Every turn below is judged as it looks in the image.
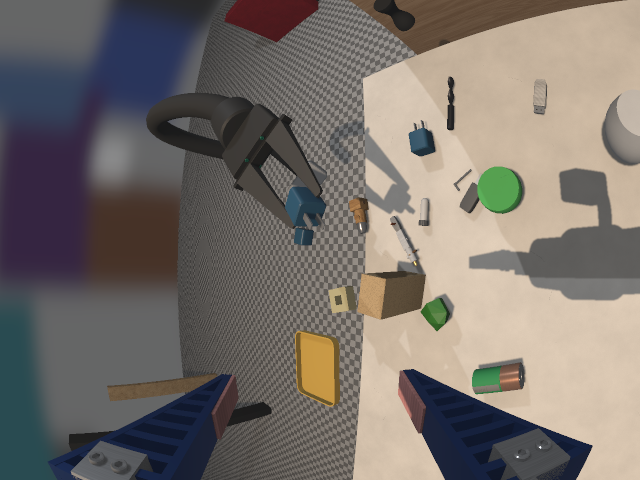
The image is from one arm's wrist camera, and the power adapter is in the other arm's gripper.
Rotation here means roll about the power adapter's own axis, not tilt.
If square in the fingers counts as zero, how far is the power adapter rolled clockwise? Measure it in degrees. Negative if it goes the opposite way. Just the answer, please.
-23
